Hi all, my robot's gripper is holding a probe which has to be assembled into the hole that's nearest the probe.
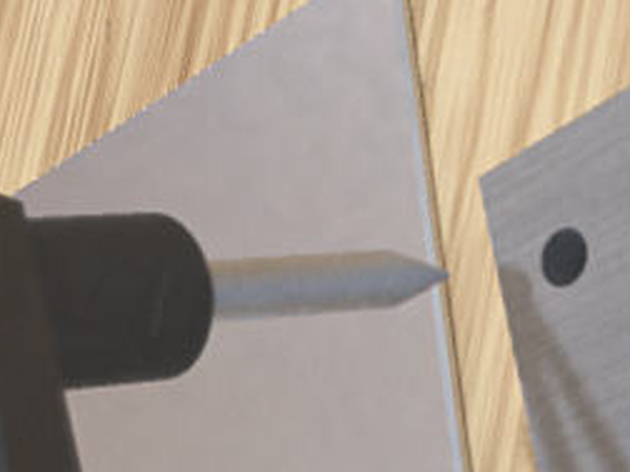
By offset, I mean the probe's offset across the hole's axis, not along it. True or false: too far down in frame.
True

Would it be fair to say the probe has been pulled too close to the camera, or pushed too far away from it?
pushed

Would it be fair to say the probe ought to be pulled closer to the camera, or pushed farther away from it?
pulled

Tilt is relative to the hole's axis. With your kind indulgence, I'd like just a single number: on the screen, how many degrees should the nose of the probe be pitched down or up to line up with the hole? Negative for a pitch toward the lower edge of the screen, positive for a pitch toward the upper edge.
-13°

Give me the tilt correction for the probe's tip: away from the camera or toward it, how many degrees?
Toward the camera, 9°
